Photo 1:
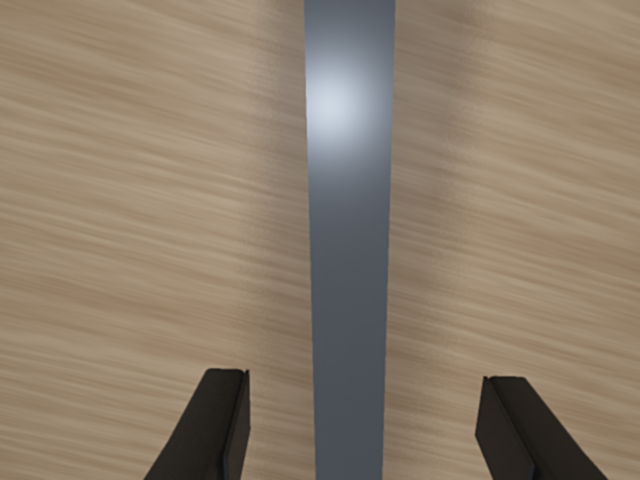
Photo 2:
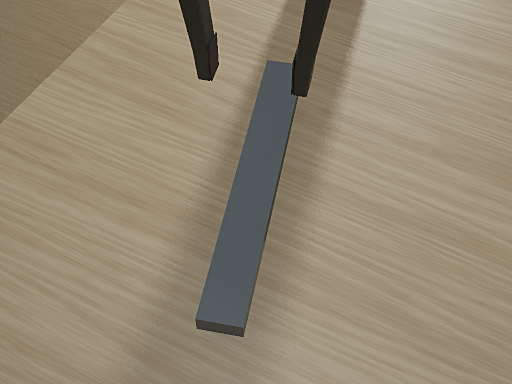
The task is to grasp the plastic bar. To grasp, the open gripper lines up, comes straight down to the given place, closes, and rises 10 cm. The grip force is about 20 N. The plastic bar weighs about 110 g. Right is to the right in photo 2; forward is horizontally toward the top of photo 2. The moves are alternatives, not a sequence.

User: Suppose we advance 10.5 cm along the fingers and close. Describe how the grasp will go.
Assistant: It's held firmly, and lifts cleanly.

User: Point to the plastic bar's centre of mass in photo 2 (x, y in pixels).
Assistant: (256, 180)

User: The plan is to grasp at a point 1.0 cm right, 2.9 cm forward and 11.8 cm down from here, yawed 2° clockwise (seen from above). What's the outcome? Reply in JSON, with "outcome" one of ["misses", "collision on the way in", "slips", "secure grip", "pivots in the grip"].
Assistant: {"outcome": "collision on the way in"}

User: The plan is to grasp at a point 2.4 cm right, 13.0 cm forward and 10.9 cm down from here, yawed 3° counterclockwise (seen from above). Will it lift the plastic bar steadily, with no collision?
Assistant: Yes

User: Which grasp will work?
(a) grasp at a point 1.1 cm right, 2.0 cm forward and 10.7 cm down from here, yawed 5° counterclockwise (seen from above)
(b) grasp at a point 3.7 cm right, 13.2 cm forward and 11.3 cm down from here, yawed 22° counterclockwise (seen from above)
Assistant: (a)

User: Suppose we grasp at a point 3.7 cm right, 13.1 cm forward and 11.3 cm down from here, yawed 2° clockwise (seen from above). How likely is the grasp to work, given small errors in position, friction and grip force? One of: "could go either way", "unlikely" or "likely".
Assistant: could go either way

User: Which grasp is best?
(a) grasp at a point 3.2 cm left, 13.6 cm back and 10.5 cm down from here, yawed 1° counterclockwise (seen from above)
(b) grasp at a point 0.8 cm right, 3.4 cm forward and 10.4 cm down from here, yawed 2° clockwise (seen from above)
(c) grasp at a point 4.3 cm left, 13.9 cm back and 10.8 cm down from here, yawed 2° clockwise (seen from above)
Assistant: (b)

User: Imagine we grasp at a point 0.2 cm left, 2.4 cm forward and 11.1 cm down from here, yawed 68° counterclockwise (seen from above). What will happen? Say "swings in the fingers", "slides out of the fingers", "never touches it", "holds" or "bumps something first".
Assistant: bumps something first

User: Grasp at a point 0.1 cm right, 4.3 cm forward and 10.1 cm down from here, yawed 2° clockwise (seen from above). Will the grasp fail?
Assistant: Yes
